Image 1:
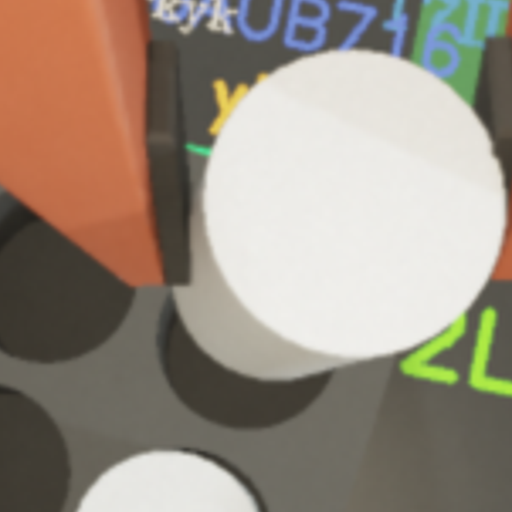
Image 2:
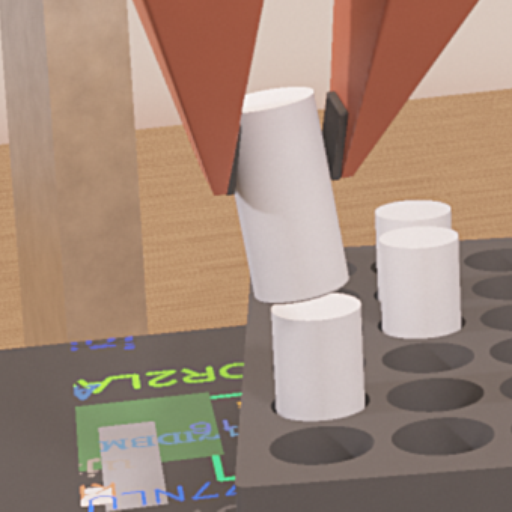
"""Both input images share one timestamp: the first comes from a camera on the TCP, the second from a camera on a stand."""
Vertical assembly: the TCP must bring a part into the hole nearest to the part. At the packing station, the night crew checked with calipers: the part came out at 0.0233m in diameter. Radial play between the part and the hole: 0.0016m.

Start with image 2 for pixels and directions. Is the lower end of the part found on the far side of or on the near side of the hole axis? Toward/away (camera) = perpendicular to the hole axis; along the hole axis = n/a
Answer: near side
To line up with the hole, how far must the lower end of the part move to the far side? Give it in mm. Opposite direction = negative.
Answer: 3.0
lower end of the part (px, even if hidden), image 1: x=274, y=277
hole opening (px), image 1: x=248, y=339
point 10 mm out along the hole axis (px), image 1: x=246, y=330
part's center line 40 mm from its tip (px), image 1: x=336, y=222
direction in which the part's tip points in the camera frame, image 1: [-0.14, -0.04, 0.99]
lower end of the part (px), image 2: x=302, y=290
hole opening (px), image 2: x=322, y=444
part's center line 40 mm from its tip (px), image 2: x=272, y=135
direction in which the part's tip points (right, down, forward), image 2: [0.14, 0.97, 0.21]
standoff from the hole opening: 42.2 mm
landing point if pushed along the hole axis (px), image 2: x=310, y=450
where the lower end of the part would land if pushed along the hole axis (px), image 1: x=274, y=326
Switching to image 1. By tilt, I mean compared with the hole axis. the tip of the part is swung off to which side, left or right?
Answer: left
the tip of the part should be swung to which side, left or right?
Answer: right
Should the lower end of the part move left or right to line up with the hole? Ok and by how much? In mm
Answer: left, 3.8 mm
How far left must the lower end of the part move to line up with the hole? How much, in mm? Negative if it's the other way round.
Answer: 3.8
